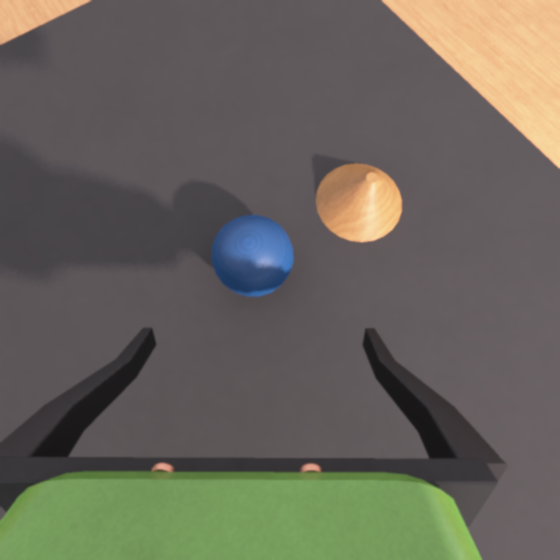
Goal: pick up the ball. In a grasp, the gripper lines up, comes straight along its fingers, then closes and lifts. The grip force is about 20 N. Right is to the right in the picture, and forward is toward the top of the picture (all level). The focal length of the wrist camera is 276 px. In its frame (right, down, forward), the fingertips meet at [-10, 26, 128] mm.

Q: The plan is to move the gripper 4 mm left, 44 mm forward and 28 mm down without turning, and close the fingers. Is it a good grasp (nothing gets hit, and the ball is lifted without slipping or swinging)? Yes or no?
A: Yes
